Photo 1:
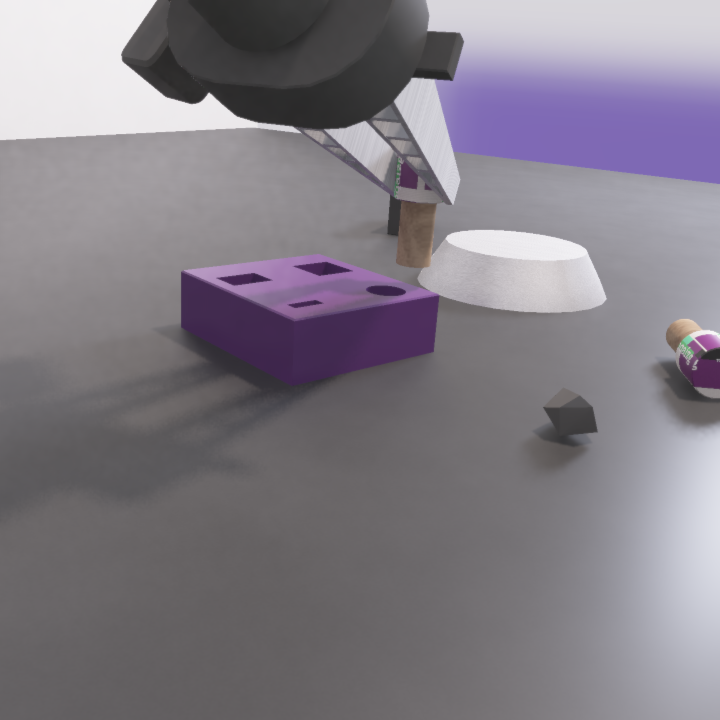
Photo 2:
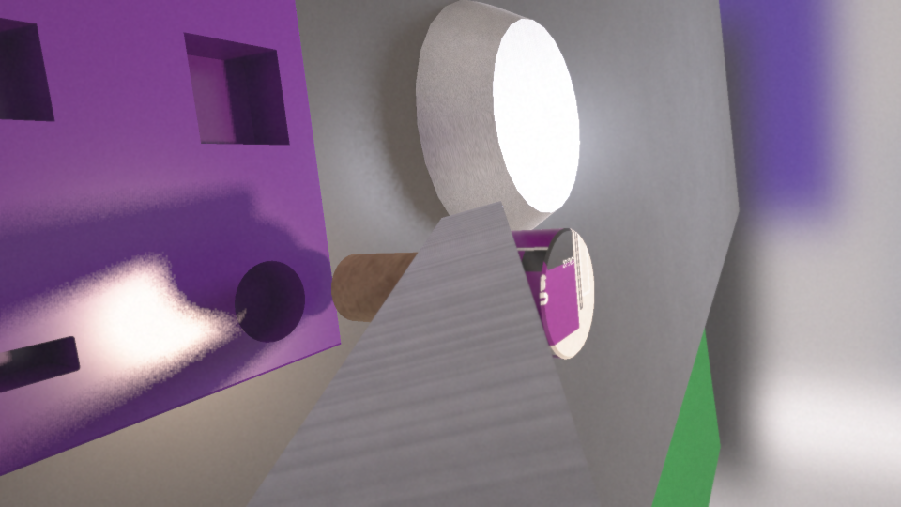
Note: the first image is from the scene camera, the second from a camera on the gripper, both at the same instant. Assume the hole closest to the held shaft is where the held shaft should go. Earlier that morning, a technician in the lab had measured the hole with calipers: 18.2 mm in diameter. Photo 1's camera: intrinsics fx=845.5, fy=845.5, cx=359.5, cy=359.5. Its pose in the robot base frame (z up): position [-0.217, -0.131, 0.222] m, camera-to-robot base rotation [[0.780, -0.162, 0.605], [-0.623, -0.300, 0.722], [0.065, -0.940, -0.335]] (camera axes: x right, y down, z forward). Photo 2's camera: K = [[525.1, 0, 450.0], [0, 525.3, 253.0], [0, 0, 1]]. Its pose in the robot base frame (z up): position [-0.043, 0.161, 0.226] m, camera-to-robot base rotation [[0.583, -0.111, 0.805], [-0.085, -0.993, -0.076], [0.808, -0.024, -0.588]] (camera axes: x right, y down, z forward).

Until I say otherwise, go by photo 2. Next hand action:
Move the held shaft 3.9 mm down in the image and 15.4 mm towards the camera. Then guide it straight in.
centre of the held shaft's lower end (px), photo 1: (413, 263)
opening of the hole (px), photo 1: (386, 290)
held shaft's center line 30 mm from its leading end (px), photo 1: (419, 197)
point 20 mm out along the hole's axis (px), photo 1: (389, 246)
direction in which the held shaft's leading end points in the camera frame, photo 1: [-0.07, 0.94, 0.34]
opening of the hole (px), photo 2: (272, 301)
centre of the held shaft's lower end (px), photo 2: (356, 287)
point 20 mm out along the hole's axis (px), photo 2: (332, 304)
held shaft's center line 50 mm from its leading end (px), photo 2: (553, 292)
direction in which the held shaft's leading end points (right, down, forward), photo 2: [-0.81, 0.02, 0.58]
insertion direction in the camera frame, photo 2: [-0.81, 0.02, 0.59]
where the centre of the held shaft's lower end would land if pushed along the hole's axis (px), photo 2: (326, 286)
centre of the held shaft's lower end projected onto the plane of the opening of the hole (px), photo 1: (411, 286)

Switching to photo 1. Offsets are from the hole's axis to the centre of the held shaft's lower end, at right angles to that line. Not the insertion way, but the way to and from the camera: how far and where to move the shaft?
11.2 mm closer to the camera

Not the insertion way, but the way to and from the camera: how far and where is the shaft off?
11.2 mm too far from the camera
